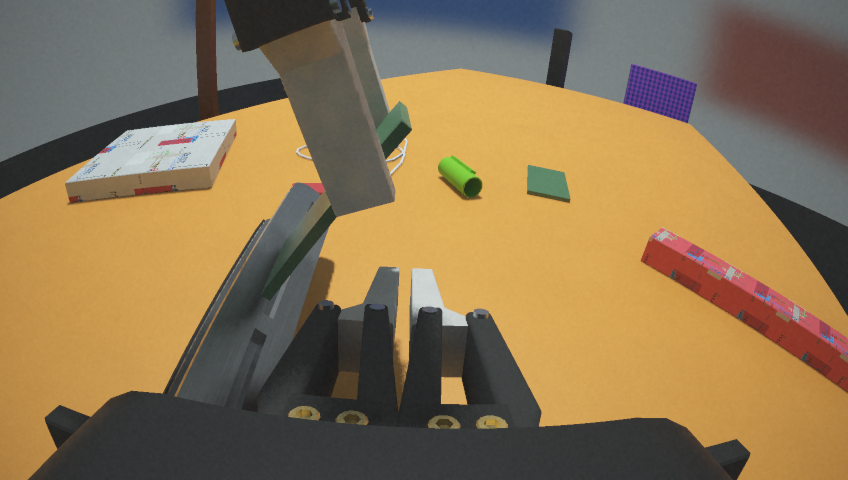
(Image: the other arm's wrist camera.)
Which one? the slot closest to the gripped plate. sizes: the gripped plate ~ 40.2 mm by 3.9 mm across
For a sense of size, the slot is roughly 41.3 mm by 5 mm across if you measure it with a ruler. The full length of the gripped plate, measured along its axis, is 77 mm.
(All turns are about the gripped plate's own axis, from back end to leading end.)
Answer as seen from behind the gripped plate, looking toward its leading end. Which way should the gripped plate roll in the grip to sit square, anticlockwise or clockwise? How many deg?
0°
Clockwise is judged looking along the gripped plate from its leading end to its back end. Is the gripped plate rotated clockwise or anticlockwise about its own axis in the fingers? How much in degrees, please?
0°
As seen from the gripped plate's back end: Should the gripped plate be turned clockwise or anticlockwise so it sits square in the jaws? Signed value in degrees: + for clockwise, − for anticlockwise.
0
